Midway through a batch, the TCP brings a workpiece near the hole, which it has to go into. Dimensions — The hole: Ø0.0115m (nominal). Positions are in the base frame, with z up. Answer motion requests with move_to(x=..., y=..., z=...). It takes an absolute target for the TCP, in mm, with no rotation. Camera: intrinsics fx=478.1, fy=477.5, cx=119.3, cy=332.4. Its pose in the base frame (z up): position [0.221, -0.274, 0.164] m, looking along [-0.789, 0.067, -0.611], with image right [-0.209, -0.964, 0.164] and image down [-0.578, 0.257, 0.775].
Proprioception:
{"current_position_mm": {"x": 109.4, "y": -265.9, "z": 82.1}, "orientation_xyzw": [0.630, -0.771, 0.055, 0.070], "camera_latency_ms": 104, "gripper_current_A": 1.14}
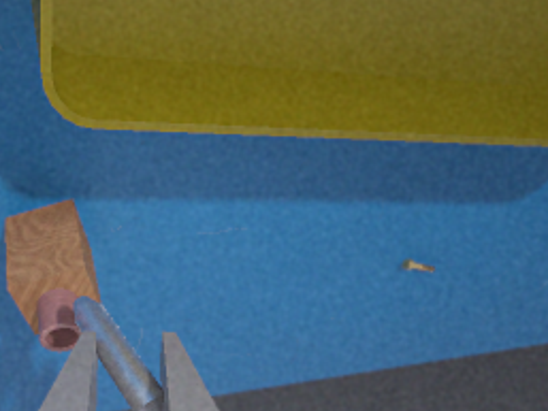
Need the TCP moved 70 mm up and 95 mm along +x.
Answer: move_to(x=204.4, y=-265.9, z=152.1)

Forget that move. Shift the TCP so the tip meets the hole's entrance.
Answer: move_to(x=88.0, y=-253.4, z=77.3)
